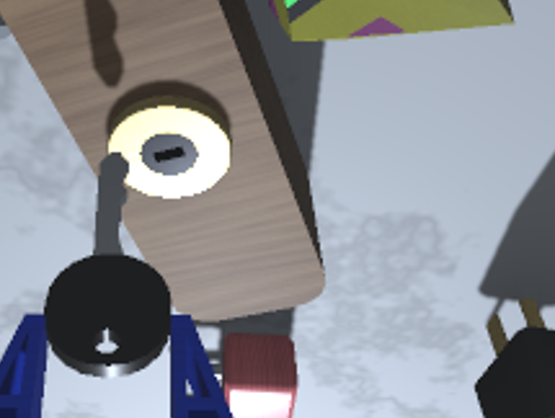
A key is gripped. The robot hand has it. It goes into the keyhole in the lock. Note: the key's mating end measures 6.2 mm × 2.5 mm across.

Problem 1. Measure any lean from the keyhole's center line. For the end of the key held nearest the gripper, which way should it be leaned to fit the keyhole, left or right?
left

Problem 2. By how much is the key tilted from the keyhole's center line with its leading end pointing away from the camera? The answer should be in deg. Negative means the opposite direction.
-3

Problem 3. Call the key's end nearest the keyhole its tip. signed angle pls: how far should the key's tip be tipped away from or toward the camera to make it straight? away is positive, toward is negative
+3°

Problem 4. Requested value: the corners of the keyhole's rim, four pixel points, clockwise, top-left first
(152, 153), (181, 146), (185, 155), (157, 162)

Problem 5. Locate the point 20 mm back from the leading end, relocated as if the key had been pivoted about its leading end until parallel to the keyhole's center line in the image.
(106, 232)

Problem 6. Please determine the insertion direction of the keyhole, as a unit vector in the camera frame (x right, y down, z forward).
[0.06, -0.60, 0.80]

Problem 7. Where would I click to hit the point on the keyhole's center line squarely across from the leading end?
(168, 172)

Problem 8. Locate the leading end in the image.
(115, 156)

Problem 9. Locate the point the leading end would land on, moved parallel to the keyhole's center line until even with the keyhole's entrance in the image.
(118, 139)

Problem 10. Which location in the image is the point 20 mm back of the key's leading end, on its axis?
(112, 236)

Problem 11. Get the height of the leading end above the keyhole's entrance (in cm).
0.5

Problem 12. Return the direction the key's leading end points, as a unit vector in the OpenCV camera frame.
[0.01, -0.64, 0.77]

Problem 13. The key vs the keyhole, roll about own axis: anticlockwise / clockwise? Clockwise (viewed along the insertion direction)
Clockwise

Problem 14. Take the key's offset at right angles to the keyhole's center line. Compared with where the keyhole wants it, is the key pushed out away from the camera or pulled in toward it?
Pulled in

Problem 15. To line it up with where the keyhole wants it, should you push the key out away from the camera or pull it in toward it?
Push out

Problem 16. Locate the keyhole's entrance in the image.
(169, 154)

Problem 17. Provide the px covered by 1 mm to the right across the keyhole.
4.8
